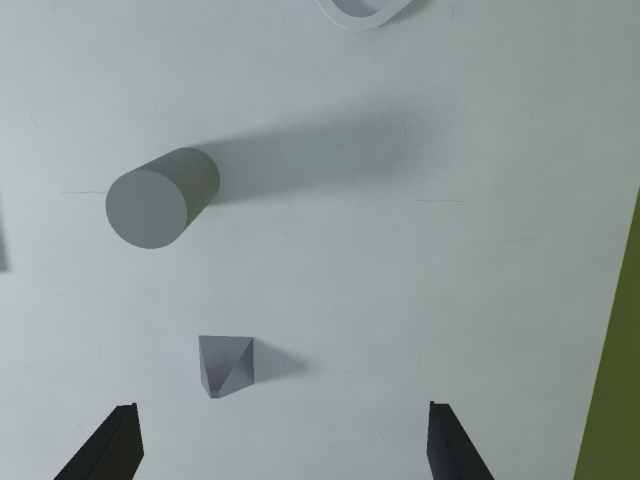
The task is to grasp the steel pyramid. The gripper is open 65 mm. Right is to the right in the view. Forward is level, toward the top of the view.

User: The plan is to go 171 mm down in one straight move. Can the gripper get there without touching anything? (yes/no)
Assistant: yes
